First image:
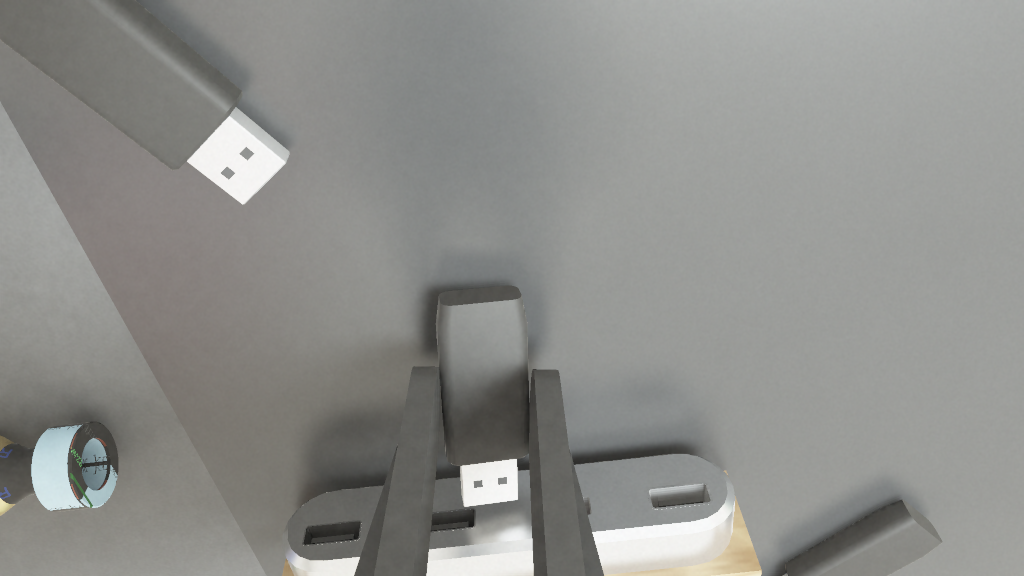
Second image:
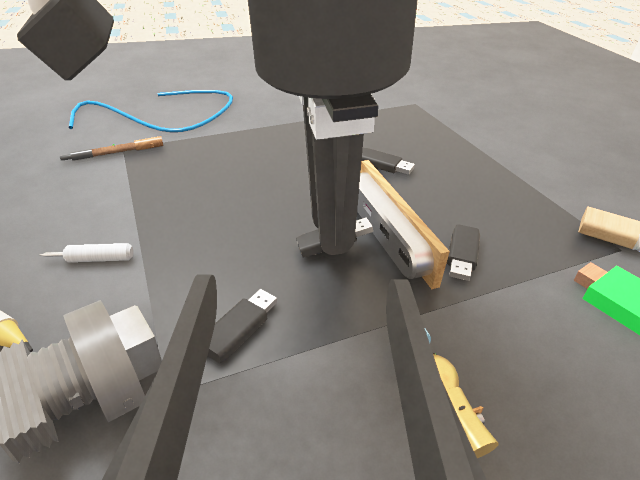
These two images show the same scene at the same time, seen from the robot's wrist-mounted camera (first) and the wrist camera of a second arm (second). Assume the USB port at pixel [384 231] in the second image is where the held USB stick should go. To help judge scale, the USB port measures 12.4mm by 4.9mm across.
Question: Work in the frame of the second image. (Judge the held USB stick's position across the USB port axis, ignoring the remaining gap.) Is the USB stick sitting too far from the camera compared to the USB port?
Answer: Yes
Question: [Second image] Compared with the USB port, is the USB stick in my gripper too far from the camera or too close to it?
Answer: It's too far from the camera.
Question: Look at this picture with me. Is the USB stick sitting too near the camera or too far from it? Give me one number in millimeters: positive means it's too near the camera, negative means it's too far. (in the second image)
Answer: -8 mm
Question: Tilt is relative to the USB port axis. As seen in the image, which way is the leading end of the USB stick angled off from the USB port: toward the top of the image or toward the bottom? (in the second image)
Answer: top
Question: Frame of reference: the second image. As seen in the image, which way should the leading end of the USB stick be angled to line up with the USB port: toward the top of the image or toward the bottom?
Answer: bottom
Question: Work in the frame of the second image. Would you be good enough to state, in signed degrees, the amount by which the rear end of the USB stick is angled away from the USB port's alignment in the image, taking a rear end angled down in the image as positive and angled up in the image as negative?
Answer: +6°
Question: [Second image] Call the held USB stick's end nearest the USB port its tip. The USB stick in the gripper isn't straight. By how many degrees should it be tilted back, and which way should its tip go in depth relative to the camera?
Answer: 12°, tip away from the camera
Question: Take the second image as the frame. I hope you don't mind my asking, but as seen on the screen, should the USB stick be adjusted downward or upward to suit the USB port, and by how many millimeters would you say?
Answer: Downward, 6 mm
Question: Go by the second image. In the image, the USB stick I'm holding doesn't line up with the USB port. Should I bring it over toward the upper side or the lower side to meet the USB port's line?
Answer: lower
